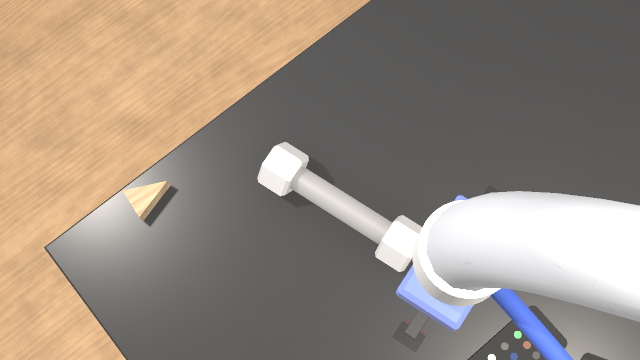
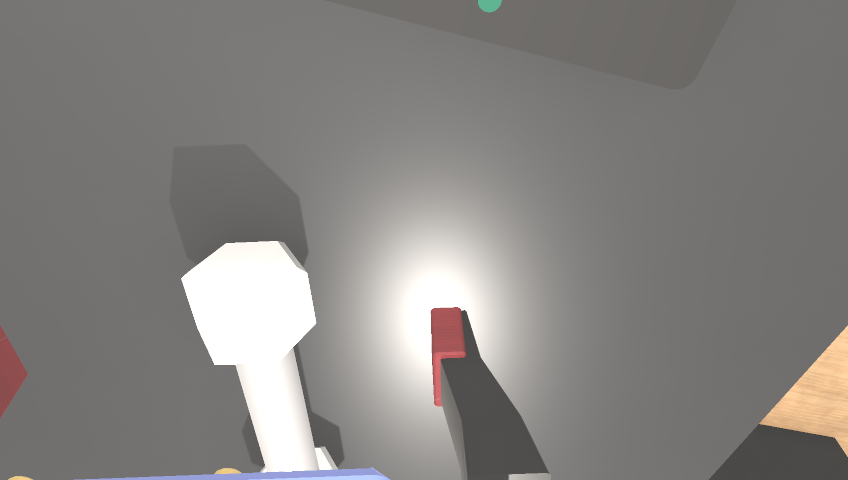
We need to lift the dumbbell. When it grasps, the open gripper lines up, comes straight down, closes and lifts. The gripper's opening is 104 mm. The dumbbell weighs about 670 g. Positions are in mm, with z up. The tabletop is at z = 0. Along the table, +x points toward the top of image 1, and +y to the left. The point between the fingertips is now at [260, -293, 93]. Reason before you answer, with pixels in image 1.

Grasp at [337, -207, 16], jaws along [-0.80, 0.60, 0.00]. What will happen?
Open fingertips: [308, 250] and [375, 164]
Their height above the table: 16 mm
Way in: clear.
The fingers overlap it by 17 mm from their tips.
Width at the pads: 24 mm
Once gripped, the pads press on it head-on.
Weight: about 670 g
Center of mass: [341, 205], 1 mm horizontally from the middle of where it's gripped
The pads can hold that.
Answer: It's held firmly, and lifts cleanly.
